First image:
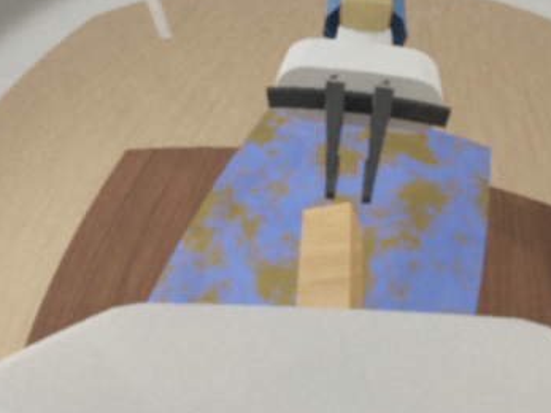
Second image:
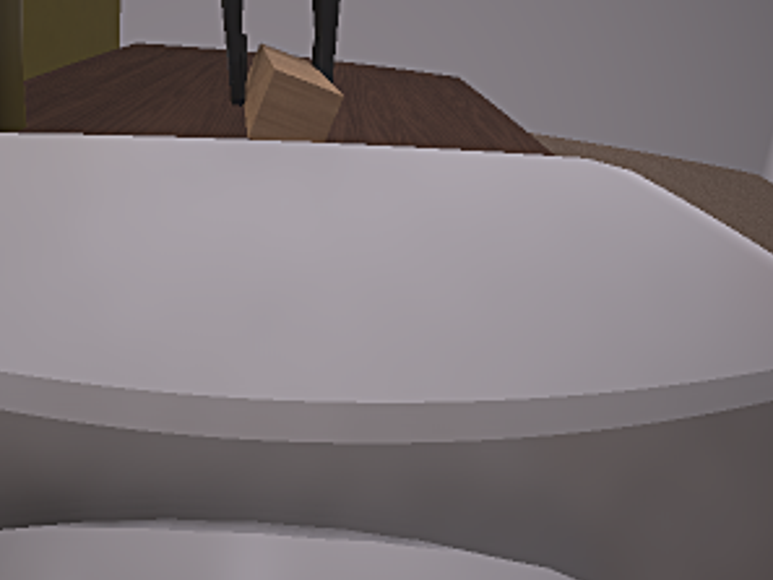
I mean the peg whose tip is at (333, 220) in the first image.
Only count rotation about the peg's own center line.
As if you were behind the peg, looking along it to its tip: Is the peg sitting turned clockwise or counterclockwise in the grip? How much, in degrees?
counterclockwise, 18 degrees
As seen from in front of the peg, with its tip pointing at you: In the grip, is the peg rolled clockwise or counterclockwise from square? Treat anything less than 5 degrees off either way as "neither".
clockwise
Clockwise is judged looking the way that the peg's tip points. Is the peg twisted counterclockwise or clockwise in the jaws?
counterclockwise
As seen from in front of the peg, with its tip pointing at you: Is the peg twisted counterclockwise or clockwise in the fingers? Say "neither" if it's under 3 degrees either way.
clockwise
